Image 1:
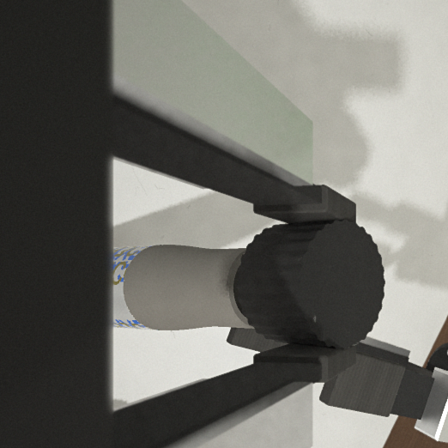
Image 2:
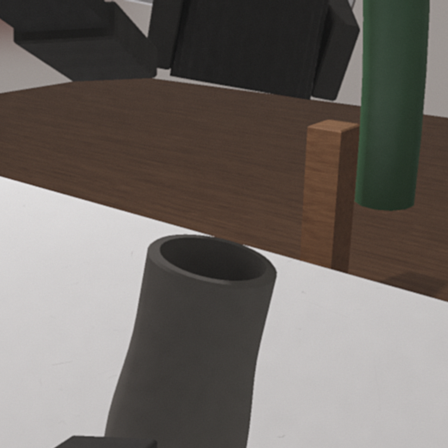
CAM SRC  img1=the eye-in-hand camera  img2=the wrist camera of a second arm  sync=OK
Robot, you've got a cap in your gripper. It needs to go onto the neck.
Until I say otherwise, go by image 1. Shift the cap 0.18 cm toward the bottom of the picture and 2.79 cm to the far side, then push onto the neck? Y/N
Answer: No. Swing the cap's back end 6.9 degrees to the far side, pivoting on its leading end. Then make that move, and guide it straight on.
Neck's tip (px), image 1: (258, 288)
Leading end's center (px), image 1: (285, 283)
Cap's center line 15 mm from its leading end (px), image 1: (319, 283)
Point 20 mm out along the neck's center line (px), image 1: (297, 288)
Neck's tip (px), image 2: (213, 257)
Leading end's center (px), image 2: (239, 87)
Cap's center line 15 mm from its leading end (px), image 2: (249, 29)
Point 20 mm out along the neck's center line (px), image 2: (229, 180)
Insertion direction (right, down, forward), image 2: [-0.19, 0.92, 0.35]
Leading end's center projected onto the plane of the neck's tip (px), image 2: (212, 222)
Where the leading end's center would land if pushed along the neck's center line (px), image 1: (202, 283)
